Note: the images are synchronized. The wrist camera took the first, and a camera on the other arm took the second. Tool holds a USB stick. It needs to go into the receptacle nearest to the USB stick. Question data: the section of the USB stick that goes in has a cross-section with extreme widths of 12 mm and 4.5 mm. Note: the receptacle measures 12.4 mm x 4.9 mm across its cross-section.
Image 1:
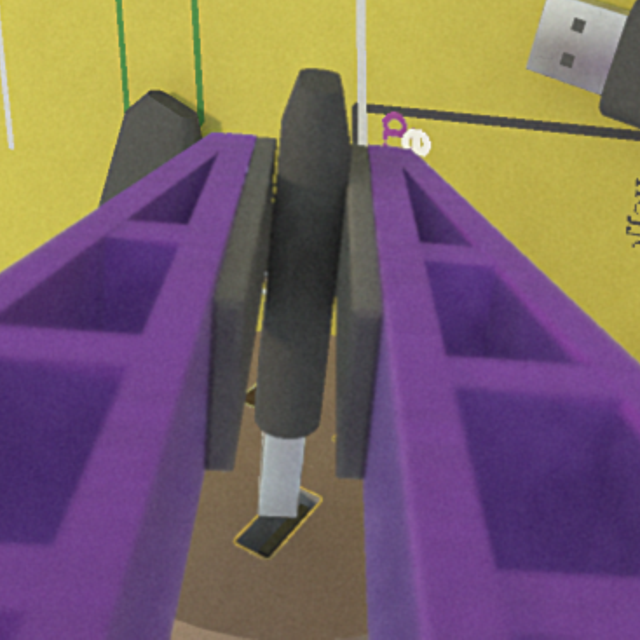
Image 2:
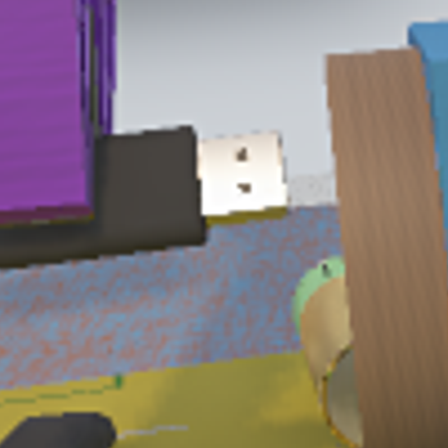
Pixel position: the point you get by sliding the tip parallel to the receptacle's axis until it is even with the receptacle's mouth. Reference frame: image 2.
(335, 168)
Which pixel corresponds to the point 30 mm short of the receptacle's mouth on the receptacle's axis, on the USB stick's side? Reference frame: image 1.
(298, 304)
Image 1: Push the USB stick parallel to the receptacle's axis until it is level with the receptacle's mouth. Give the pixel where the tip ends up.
(273, 532)
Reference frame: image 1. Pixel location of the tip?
(277, 482)
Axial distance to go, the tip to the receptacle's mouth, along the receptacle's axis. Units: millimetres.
7 mm
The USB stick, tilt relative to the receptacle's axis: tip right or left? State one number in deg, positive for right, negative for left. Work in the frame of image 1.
-1
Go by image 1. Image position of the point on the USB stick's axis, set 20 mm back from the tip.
(293, 332)
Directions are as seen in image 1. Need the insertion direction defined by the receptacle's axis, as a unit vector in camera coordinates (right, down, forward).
[-0.10, 0.95, 0.28]
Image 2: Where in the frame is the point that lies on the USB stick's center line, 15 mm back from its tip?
(180, 186)
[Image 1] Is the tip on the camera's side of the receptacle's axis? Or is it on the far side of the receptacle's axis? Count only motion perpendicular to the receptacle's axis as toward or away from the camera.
camera's side
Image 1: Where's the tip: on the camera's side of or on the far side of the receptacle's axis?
camera's side
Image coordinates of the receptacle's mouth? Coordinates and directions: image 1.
(279, 519)
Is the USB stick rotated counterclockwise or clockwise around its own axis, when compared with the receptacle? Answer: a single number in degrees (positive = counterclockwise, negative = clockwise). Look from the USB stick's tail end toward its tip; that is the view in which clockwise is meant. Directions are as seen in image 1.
+33
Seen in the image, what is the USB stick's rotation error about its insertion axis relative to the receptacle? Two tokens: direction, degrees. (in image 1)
anticlockwise 33
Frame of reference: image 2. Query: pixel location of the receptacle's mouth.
(337, 185)
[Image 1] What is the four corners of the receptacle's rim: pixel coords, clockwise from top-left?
(290, 483), (321, 498), (267, 559), (234, 542)
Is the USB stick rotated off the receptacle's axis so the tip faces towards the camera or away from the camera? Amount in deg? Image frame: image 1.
1 degree towards
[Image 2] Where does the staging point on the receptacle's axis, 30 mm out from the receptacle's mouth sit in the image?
(127, 205)
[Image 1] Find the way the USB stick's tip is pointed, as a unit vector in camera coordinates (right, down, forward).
[-0.12, 0.96, 0.26]
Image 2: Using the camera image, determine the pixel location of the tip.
(284, 173)
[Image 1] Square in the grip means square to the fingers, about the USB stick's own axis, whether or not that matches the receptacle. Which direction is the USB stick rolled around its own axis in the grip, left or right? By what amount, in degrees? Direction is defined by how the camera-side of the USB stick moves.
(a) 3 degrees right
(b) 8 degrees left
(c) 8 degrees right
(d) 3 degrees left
a
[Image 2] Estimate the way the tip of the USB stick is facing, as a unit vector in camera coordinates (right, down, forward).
[0.99, -0.13, 0.06]
